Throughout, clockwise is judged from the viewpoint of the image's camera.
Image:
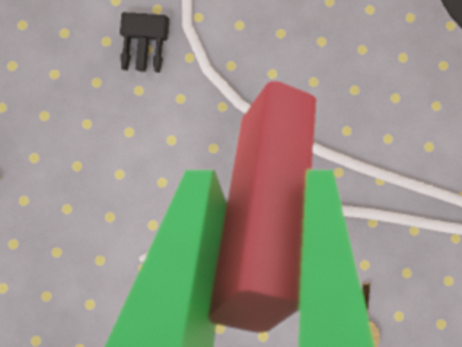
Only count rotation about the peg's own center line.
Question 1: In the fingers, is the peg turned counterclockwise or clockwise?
clockwise

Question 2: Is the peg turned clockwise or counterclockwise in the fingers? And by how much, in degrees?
clockwise, 30.6°
